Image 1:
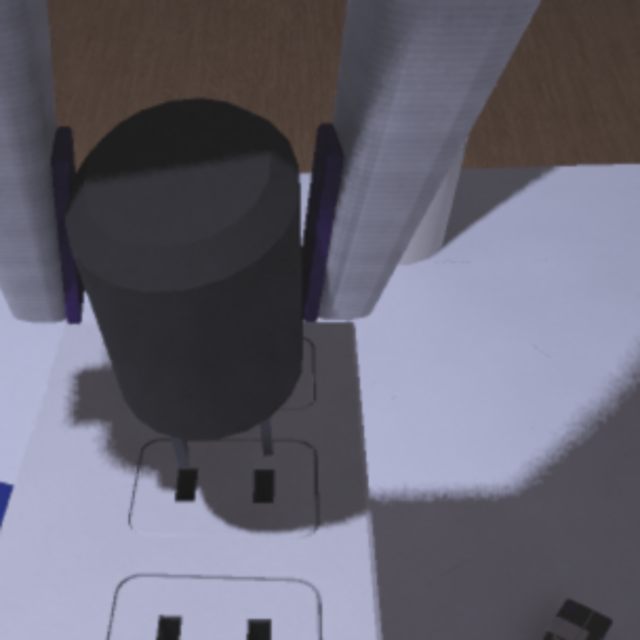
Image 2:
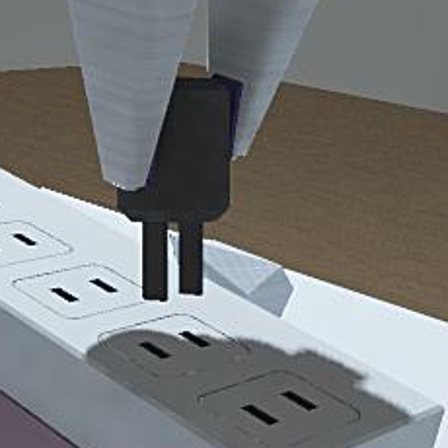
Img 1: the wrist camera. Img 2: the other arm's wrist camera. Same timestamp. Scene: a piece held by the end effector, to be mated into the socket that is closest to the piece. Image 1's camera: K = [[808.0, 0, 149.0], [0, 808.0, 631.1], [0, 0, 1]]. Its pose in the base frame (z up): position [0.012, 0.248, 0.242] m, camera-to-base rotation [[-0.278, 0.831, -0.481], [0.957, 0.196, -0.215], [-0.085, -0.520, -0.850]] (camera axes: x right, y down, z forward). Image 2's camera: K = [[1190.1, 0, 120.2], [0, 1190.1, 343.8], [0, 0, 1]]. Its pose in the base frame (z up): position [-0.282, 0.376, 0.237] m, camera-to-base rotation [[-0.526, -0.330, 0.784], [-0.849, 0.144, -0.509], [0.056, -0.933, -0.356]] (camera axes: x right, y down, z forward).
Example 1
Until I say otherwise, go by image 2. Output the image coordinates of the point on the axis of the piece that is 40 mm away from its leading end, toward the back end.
(172, 117)
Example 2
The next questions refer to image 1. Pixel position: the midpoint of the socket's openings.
(225, 485)
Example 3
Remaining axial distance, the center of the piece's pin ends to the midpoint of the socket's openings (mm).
11 mm
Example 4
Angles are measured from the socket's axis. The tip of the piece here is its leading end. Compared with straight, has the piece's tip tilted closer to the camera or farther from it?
Farther from the camera.
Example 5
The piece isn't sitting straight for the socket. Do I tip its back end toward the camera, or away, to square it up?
Away
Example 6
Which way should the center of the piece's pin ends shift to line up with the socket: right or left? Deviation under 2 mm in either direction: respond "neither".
neither
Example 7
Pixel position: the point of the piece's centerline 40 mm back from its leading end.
(187, 235)
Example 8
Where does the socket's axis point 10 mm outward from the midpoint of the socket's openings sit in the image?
(225, 436)
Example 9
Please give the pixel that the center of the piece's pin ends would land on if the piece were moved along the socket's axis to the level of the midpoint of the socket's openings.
(224, 497)
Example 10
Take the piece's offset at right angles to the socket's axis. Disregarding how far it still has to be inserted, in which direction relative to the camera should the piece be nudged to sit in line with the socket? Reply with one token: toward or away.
away
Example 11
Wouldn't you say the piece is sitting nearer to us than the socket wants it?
Yes
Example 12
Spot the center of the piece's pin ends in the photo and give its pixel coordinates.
(224, 445)
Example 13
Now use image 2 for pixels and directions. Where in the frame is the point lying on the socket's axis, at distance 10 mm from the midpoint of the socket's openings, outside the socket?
(182, 304)
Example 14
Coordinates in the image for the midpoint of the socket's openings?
(174, 344)
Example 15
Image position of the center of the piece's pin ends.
(173, 297)
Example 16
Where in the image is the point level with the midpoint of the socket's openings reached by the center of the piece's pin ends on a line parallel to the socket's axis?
(166, 339)
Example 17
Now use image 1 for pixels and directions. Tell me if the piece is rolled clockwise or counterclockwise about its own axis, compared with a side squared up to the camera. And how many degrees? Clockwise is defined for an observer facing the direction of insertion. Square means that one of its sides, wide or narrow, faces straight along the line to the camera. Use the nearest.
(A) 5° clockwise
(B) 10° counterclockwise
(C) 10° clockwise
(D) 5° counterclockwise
A
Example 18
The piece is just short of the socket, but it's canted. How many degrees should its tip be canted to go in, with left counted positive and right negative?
+6°
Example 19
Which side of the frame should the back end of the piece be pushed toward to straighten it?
Right
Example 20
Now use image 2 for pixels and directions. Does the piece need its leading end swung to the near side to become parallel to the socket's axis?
No
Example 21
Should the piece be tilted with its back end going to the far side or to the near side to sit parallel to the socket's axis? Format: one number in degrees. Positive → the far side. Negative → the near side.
-16
